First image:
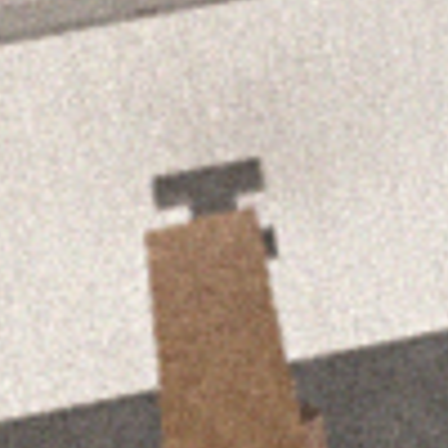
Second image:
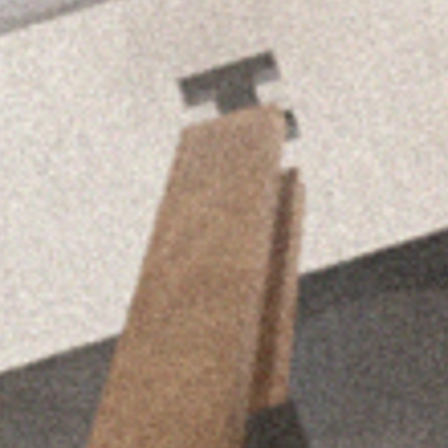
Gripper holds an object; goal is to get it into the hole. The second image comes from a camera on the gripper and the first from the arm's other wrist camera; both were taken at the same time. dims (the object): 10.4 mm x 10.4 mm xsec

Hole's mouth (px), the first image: (214, 218)
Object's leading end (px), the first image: (210, 267)
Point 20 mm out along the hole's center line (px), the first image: (209, 301)
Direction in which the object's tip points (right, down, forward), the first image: [-0.22, -0.31, 0.92]
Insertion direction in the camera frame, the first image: [-0.13, -0.22, 0.97]
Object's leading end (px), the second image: (244, 160)
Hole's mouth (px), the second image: (239, 108)
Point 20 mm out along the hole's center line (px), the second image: (246, 189)
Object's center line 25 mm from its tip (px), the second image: (225, 256)
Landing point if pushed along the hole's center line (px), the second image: (240, 110)
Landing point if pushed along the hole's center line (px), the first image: (213, 216)
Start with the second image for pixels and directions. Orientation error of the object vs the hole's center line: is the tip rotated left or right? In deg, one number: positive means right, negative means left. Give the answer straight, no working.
6
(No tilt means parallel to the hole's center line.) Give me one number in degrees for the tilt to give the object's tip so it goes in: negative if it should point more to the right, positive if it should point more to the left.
+6°
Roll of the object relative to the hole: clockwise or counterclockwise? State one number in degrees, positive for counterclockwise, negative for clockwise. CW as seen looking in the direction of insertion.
0
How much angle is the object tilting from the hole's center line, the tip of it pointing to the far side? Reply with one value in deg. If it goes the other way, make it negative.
5
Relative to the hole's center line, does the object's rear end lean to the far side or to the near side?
Near side
